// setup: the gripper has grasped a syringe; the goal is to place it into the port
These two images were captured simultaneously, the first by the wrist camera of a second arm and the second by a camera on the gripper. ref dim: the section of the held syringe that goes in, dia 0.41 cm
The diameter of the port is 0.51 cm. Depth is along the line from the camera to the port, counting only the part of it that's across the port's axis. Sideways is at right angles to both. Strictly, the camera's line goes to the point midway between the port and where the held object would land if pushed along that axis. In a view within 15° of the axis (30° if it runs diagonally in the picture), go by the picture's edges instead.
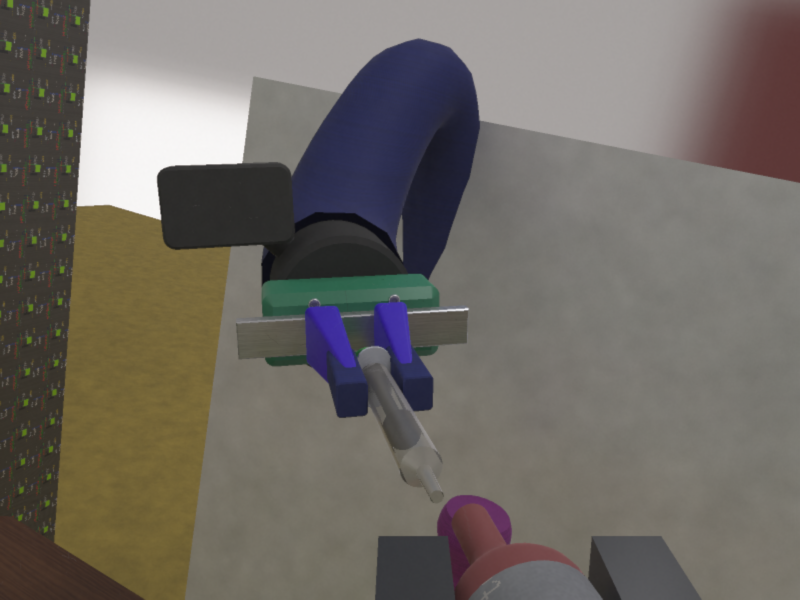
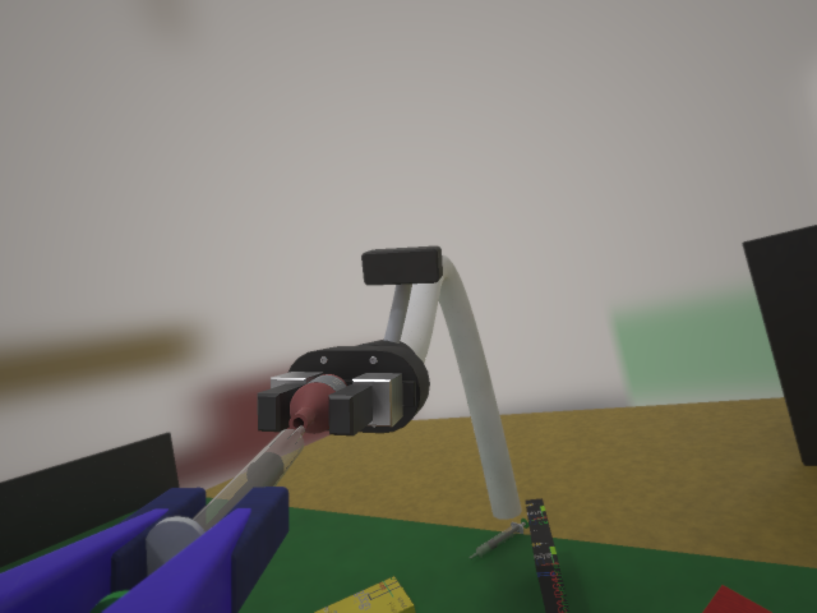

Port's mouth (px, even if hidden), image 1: (470, 520)
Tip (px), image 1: (436, 496)
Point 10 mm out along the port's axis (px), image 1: (456, 496)
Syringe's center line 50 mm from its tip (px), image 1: (394, 416)
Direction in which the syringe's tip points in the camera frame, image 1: [0.20, 0.20, -0.96]
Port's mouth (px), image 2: (298, 423)
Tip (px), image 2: (301, 429)
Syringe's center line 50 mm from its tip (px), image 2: (253, 485)
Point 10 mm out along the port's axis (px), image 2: (291, 429)
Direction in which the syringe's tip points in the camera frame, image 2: [0.03, -0.03, 1.00]
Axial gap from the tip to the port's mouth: 10.7 mm
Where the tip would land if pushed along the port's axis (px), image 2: (308, 423)
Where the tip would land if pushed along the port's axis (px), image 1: (449, 523)

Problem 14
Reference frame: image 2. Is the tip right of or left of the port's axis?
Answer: Right

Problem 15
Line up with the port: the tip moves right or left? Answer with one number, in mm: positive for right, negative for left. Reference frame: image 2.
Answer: -4.6

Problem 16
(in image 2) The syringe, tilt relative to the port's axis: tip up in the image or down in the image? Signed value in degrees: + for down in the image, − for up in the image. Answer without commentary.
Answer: -3
